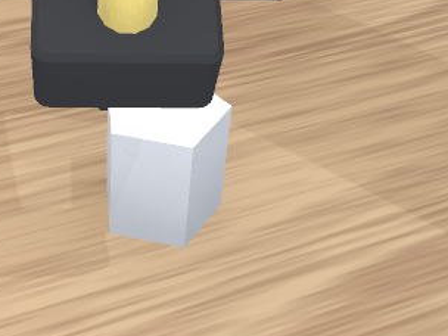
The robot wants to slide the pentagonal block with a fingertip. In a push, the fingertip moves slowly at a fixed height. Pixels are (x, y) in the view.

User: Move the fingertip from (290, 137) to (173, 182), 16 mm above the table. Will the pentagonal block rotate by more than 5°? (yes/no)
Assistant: yes
